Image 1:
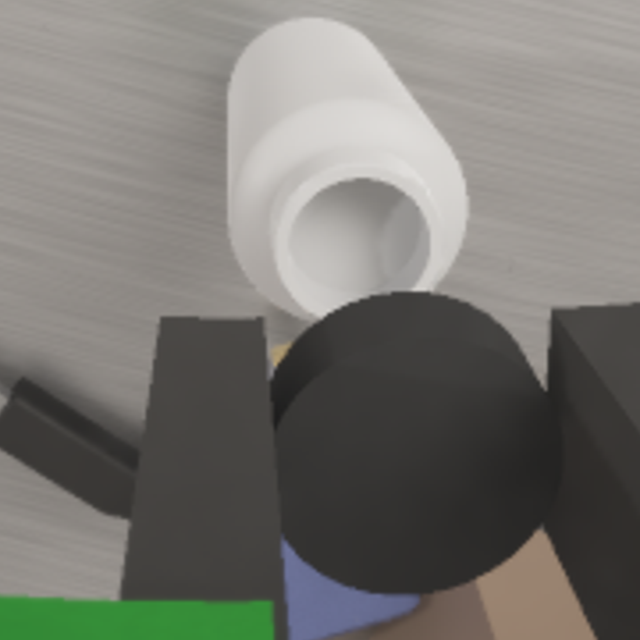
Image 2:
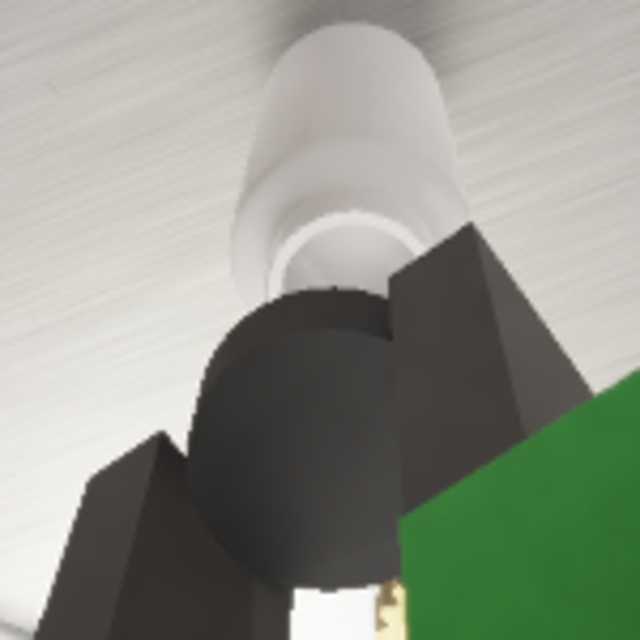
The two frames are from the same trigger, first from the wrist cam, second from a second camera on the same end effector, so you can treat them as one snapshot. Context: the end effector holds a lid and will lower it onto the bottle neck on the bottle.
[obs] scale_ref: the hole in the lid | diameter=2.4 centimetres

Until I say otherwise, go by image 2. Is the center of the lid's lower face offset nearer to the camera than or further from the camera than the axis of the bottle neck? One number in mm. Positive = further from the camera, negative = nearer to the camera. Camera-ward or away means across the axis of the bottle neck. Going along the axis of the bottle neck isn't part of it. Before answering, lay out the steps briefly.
Image 2: leading end at (332, 414), bottle neck at (353, 294)
Image 1: leading end at (400, 416), bottle neck at (359, 247)
Let g be the gap along the axis, d the offset away from image 2's camera, and s the offset to the right in image 2
s ≈ -2.1 mm
In image 2 it looks 11.8 mm out along the axis: 0.34 g + 0.94 d + 0.02 s = 11.8
In image 1 it looks 17.3 mm out along the axis: 0.31 g - 0.55 d - 0.77 s = 17.3
Solving: g = 44.4 mm, d = -3.5 mm
Final answer: -3.5

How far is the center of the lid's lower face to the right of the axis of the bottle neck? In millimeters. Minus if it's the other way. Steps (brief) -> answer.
Leading end at (332, 414), bottle neck at (353, 294)
Gap along the axis ≈ 44.3 mm
Pushed straight on, it lands at (336, 269)
Its miss has a component of 17.1 px to the left
Scale that way ≈ 7.95 px/mm
Offset = 17.1 / 7.95 = 2.2 mm
Final answer: -2.2
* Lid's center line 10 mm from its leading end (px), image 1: (413, 462)
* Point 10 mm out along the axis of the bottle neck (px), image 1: (367, 271)
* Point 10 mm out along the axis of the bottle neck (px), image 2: (353, 322)
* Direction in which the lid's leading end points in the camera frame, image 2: [0.08, -0.33, 0.94]
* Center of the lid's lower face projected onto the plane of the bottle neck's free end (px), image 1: (357, 275)

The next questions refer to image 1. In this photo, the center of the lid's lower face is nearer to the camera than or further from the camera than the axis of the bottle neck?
Further
